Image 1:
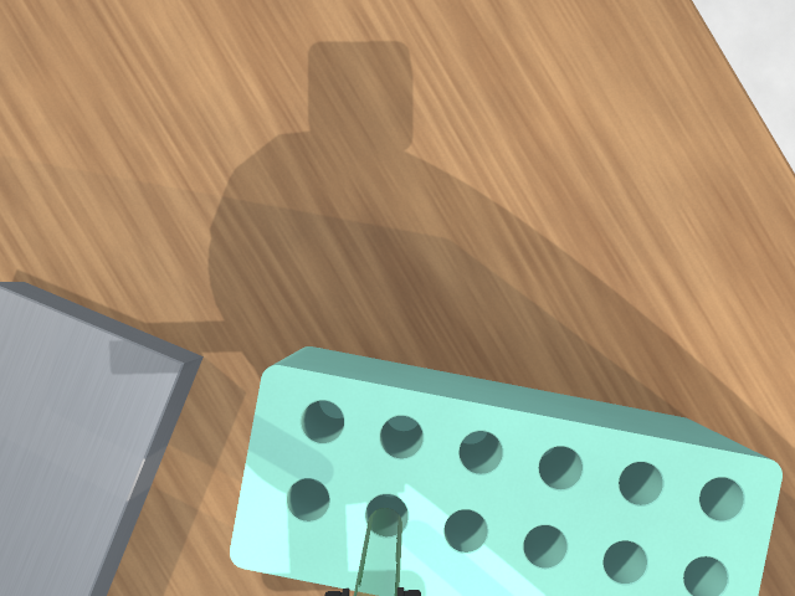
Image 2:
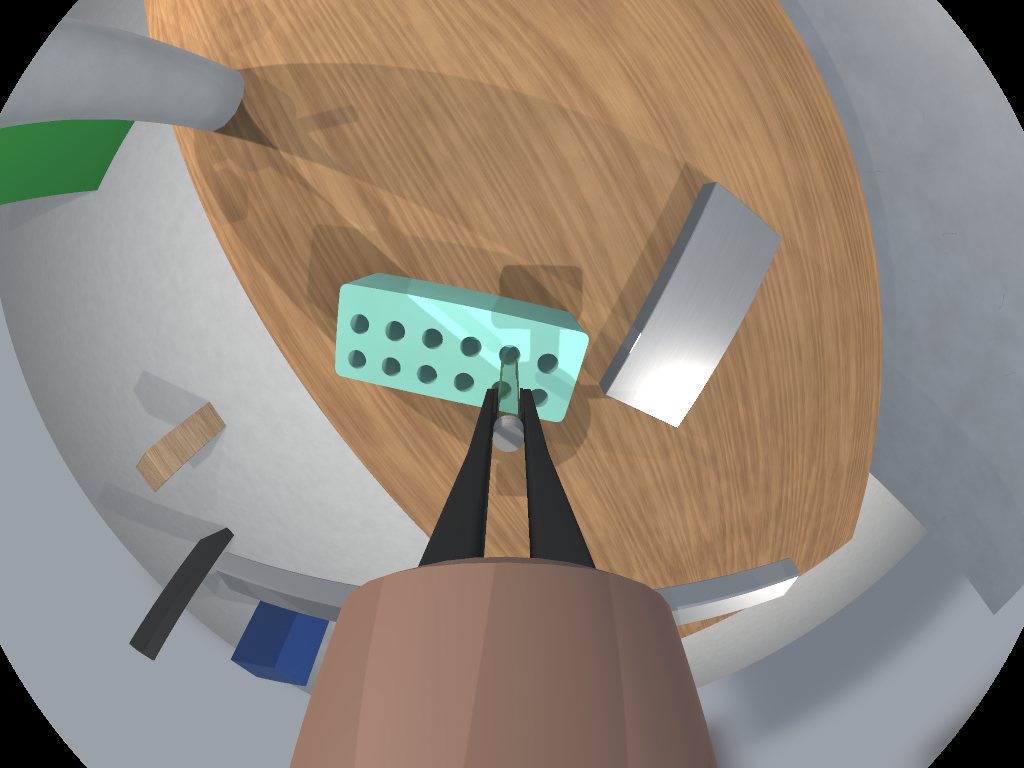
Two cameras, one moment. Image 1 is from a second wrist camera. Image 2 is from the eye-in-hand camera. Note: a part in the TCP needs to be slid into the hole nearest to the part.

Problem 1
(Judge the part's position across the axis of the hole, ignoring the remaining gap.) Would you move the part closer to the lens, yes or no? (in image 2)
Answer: Yes

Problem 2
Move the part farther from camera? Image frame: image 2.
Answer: No

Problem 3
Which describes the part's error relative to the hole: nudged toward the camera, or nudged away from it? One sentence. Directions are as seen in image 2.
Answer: It's nudged away from the camera.
